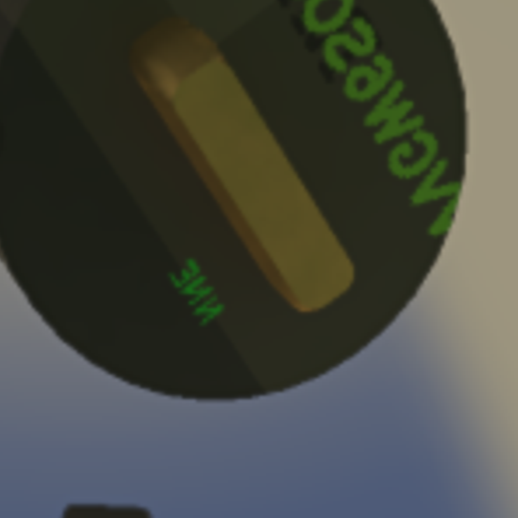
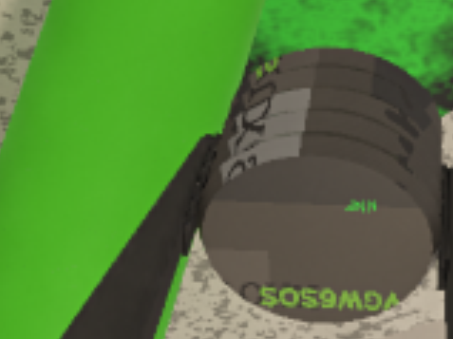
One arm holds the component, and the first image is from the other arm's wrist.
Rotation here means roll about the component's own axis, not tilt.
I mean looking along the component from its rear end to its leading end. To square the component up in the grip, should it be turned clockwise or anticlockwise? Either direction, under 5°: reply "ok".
Clockwise
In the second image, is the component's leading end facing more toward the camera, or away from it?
Away
